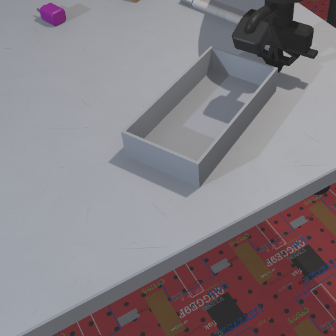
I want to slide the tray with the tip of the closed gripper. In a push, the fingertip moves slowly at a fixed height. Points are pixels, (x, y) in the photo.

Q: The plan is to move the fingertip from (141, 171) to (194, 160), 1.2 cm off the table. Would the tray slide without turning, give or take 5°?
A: No
